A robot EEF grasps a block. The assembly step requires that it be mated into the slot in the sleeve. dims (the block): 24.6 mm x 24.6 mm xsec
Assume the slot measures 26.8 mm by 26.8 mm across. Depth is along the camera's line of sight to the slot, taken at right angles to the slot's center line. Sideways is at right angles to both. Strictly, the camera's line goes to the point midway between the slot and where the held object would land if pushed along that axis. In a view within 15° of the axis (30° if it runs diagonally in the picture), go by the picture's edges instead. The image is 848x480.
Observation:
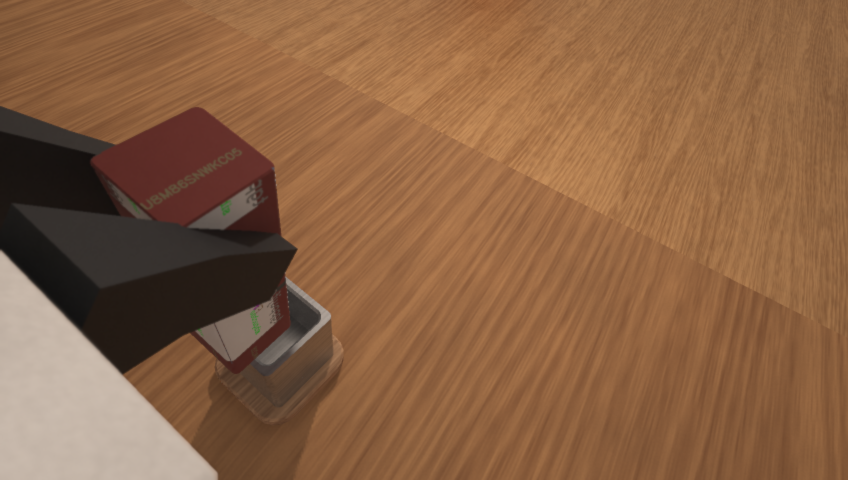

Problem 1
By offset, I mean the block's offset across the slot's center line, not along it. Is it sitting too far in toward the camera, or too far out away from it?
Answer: Too far in toward the camera
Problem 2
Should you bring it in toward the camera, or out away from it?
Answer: Out away from it
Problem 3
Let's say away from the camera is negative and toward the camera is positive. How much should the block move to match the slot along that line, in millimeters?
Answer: -5.8 mm
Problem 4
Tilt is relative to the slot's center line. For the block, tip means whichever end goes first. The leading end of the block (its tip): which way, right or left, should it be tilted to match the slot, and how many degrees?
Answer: Right, 2°
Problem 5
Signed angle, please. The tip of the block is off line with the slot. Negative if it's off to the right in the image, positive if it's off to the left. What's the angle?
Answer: 2°
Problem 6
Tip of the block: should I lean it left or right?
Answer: Right.
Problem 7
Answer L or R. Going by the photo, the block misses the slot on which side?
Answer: L
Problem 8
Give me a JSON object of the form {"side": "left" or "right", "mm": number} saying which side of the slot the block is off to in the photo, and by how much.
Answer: {"side": "left", "mm": 10.5}
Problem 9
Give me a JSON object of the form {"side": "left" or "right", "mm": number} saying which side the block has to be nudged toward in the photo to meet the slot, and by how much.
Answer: {"side": "right", "mm": 10.5}
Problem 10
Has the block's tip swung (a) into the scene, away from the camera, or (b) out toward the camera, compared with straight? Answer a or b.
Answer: a
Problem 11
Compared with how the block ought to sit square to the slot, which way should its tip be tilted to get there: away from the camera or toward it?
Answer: Toward it
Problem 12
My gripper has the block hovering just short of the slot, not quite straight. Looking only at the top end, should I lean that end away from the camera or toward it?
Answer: Away from the camera.
